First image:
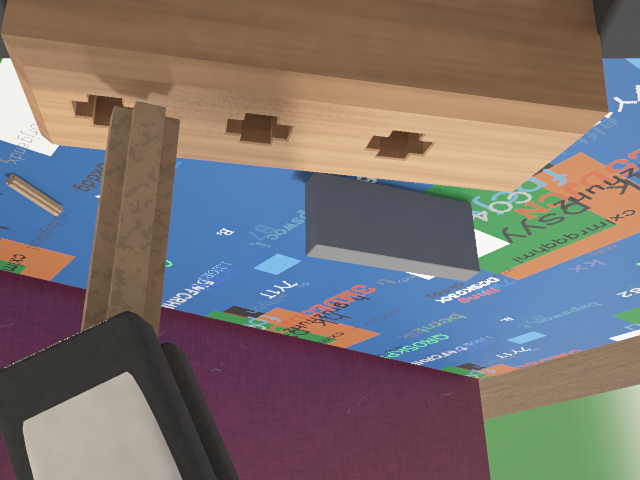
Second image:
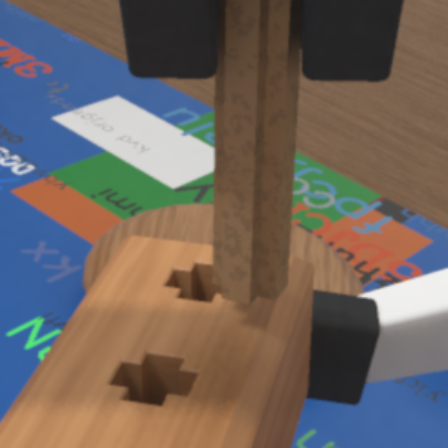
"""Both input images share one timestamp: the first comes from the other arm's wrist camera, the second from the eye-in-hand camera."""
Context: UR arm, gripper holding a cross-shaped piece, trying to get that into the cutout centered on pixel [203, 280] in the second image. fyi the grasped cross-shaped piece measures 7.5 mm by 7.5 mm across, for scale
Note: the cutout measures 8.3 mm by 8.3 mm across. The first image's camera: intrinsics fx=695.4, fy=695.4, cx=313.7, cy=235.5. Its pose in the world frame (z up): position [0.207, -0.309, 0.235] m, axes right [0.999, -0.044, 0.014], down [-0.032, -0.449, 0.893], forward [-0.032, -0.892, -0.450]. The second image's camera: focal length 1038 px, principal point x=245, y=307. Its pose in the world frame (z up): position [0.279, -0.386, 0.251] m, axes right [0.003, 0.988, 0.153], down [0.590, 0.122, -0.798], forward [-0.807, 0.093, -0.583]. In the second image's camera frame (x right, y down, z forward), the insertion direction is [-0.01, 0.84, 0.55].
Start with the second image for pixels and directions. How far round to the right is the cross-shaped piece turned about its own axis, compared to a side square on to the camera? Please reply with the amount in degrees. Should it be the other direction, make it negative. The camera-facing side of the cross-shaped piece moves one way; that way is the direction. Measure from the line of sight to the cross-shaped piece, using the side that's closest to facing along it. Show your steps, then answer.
Across its tip, its midline runs from x=219, y=277 to x=281, y=294
Square to the camera, that would run from x=216, y=284 to x=284, y=287
So it's rolled about 24° to the left
Answer: -24

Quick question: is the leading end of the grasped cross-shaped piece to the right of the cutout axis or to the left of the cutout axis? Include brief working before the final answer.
Tip at x=250, y=286, cutout at x=203, y=280
Gap along the axis ≈ 3.6 mm
Pushed straight in, it lands at x=249, y=313
Its miss has a component of 46.6 px to the right
Scale that way ≈ 8.73 px/mm
Offset = 46.6 / 8.73 = 5.3 mm
Answer: right

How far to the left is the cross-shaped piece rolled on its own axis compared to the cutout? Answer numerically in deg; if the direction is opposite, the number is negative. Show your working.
Across its tip, its midline runs from x=219, y=277 to x=281, y=294
Matched to the cutout, that would run from x=217, y=281 to x=283, y=290
So it's rolled about 12° to the left
Answer: 12

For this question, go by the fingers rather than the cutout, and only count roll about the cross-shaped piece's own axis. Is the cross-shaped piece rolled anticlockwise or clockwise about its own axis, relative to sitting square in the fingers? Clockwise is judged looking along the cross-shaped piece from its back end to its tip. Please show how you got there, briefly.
Across its tip, its midline runs from x=219, y=277 to x=281, y=294
Square in the fingers, that would run from x=216, y=284 to x=284, y=287
So it's rolled about 24° clockwise
Answer: clockwise

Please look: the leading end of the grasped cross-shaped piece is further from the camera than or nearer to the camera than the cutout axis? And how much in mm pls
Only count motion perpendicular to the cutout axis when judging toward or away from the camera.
nearer, 6.8 mm

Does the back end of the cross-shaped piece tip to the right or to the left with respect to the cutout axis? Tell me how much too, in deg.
right, 1°

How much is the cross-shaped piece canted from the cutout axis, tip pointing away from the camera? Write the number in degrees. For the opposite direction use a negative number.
0
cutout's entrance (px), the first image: x=106, y=113
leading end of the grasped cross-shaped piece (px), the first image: x=145, y=118
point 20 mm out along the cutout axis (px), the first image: x=85, y=265
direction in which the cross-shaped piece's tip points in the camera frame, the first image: [0.03, -0.94, 0.33]
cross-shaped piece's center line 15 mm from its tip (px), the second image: x=254, y=161
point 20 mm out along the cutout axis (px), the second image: x=200, y=121
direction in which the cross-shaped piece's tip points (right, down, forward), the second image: [-0.03, 0.83, 0.55]
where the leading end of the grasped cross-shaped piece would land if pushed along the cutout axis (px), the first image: x=148, y=91
